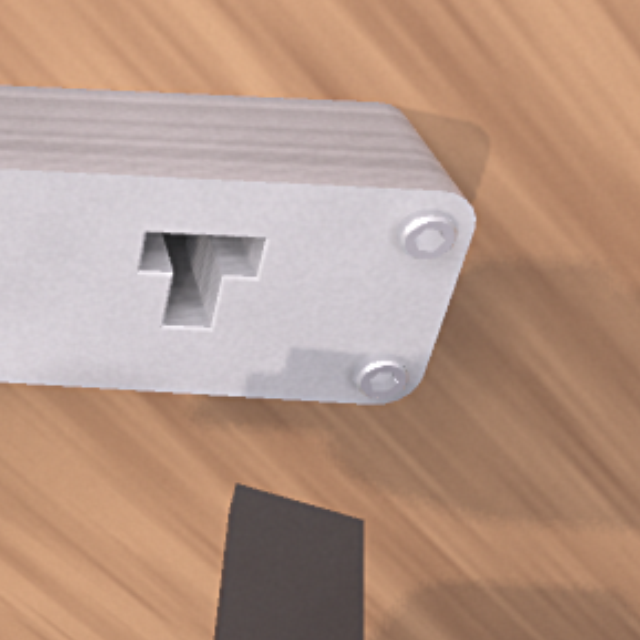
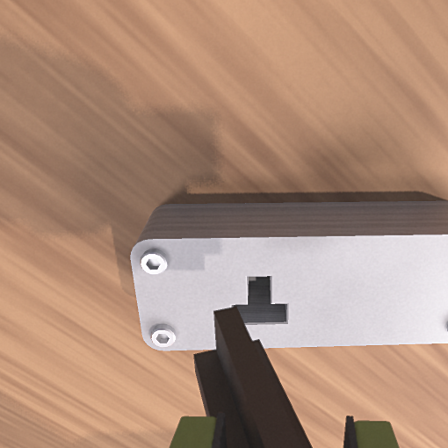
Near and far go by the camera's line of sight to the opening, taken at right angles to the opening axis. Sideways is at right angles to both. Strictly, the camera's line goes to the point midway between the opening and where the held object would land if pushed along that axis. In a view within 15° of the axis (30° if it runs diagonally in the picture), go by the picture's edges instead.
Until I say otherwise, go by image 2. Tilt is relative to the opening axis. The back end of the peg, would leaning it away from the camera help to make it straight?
Yes
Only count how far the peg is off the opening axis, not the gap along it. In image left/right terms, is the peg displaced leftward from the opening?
Yes
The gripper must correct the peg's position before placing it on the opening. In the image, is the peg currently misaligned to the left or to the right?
To the left
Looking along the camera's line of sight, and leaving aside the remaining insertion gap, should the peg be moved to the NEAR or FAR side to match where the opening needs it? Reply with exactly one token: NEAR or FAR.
FAR
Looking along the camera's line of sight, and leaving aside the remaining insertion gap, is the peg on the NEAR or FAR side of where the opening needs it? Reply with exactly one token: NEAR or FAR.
NEAR
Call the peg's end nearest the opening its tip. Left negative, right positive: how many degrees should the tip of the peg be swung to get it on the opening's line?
17°
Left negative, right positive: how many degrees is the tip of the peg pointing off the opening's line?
-17°
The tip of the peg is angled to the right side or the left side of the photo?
It is angled to the left side.
